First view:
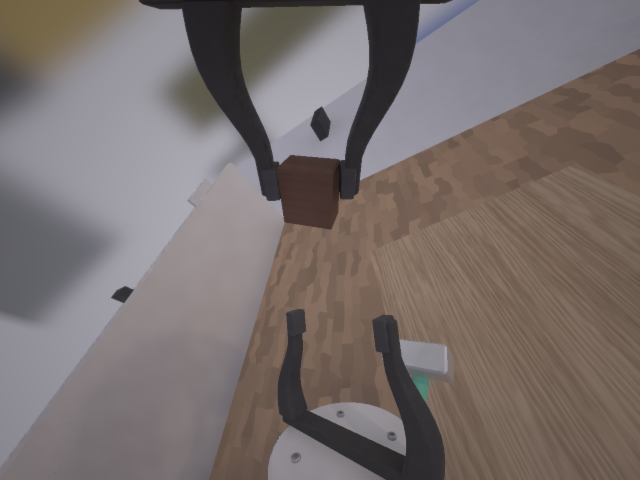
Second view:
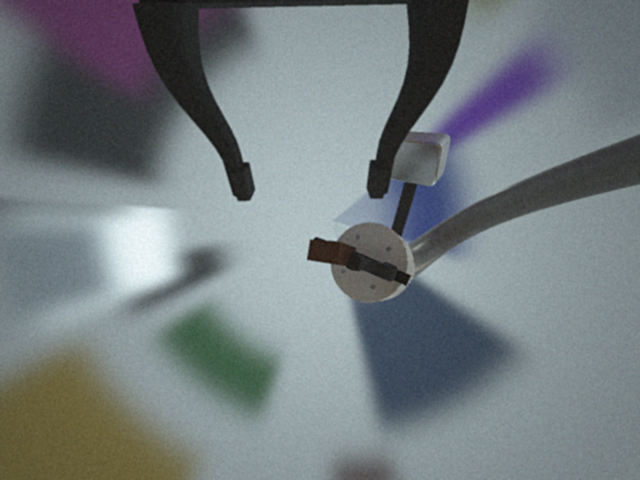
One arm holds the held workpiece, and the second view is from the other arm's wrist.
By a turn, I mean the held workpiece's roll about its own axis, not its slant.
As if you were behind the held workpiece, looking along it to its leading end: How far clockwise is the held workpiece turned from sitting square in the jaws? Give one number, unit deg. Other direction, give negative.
16
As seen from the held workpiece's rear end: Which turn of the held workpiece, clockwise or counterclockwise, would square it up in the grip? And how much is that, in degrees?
counterclockwise, 16°
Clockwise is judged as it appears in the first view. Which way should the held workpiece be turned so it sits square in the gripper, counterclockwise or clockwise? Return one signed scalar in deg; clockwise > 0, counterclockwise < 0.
-16
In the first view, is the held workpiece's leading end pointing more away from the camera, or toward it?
away
